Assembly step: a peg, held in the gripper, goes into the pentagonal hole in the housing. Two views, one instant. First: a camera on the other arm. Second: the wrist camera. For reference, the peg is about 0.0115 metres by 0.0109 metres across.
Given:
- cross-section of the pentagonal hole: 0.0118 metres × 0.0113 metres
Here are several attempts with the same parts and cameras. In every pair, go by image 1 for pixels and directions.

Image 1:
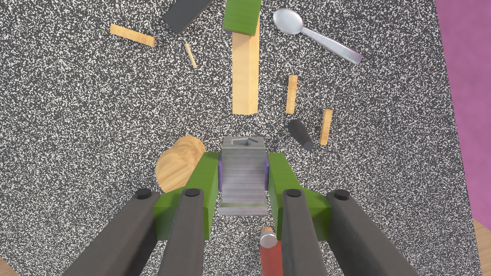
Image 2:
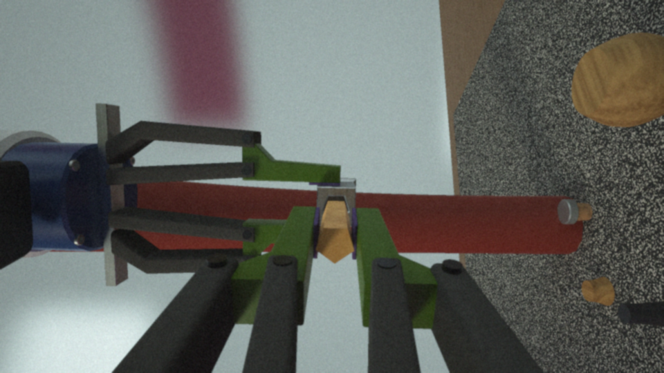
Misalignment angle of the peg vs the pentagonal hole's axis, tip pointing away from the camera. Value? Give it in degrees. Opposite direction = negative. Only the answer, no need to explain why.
0.0
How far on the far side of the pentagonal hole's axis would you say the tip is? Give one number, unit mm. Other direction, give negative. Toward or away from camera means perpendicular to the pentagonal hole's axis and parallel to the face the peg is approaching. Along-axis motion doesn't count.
0.0
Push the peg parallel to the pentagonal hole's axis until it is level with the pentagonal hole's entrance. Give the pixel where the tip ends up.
[243, 141]

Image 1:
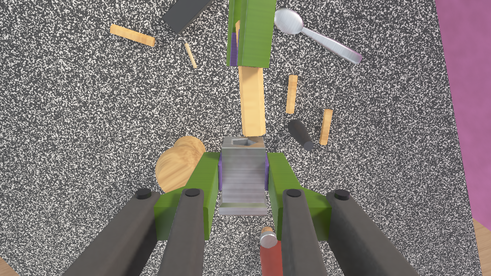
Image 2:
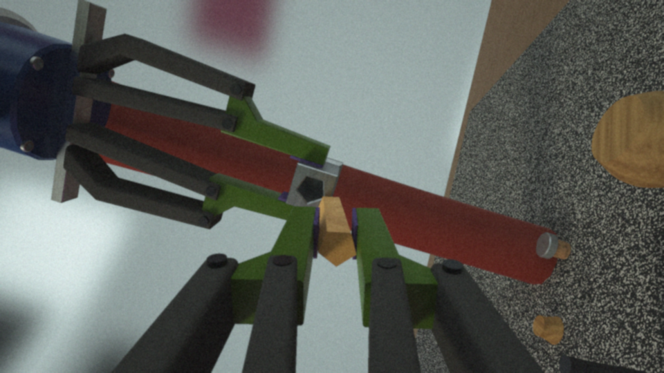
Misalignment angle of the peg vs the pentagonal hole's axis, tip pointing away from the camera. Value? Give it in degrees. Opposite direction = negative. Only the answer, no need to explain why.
-4.4
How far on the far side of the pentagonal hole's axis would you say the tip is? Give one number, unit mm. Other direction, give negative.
10.2
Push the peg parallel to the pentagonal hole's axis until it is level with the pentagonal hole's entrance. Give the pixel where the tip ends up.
[253, 135]

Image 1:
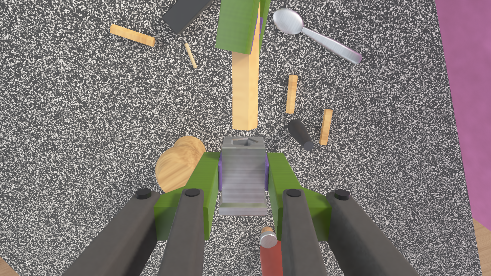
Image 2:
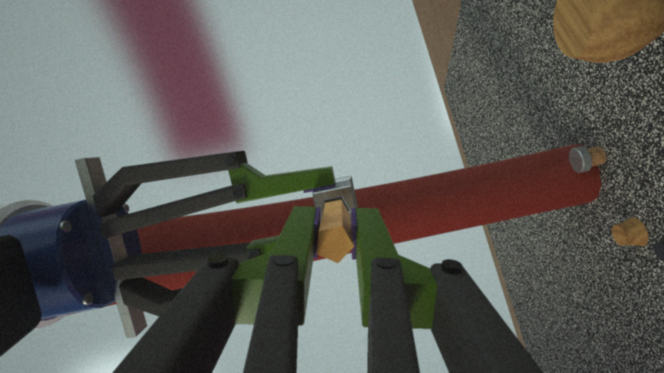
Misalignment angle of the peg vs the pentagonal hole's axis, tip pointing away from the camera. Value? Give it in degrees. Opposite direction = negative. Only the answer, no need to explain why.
0.1
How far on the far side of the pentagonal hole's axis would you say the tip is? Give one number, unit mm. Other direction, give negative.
0.0
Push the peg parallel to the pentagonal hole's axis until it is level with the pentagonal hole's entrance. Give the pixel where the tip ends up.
[243, 141]

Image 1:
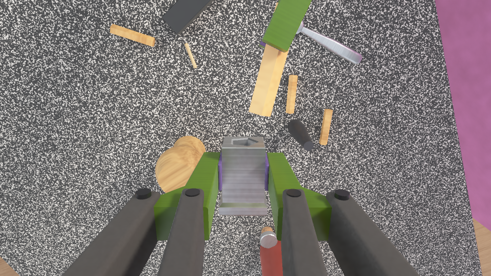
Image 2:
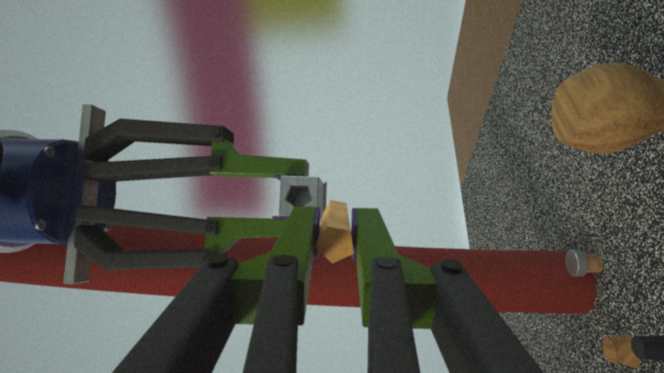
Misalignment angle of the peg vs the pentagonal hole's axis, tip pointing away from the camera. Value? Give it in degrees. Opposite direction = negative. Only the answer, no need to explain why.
-3.5
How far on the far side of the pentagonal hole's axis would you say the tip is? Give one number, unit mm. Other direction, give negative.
18.4
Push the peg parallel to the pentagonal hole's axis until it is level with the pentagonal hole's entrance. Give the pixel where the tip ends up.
[258, 131]
